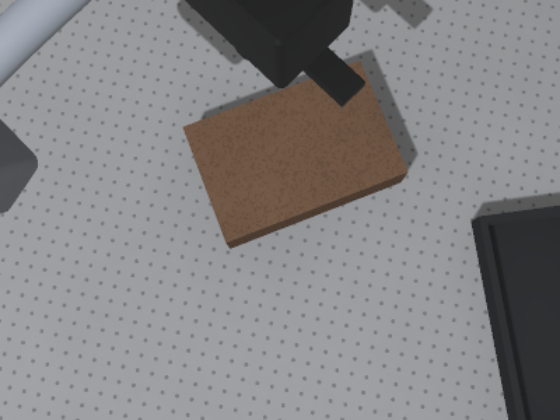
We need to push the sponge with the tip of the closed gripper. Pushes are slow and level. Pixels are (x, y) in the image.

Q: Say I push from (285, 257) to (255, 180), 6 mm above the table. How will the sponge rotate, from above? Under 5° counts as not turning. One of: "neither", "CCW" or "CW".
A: CW
